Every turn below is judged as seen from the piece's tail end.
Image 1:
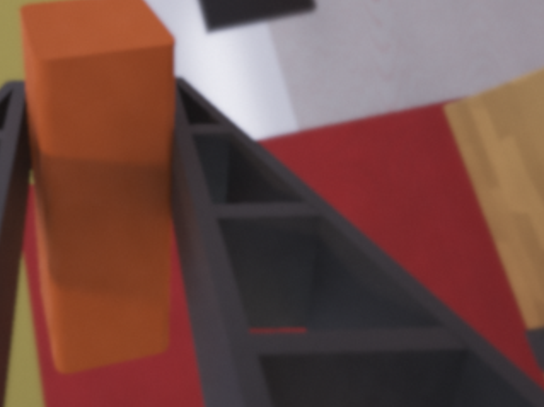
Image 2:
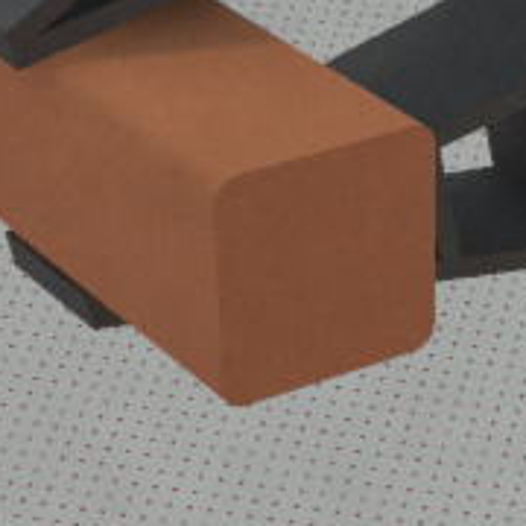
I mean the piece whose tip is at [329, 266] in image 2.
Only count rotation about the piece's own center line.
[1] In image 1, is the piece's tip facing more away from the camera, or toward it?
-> Away
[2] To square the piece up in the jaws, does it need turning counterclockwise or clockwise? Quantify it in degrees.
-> 12° clockwise
